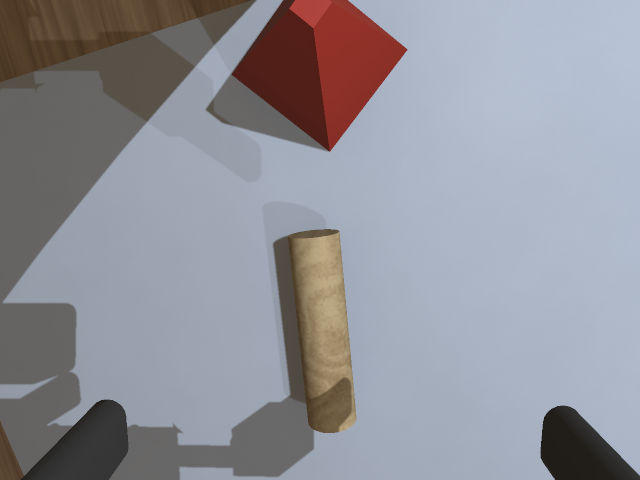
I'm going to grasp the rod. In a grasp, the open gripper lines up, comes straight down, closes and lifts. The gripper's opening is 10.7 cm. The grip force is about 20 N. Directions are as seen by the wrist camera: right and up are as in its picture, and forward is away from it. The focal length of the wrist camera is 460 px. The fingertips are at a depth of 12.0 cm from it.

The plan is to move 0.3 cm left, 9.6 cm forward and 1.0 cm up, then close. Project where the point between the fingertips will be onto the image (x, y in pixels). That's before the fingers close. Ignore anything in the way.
(320, 325)

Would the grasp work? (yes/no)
no

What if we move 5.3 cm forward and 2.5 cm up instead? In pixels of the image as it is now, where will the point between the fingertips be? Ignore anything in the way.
(328, 306)

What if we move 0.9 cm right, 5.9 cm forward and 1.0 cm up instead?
(350, 342)
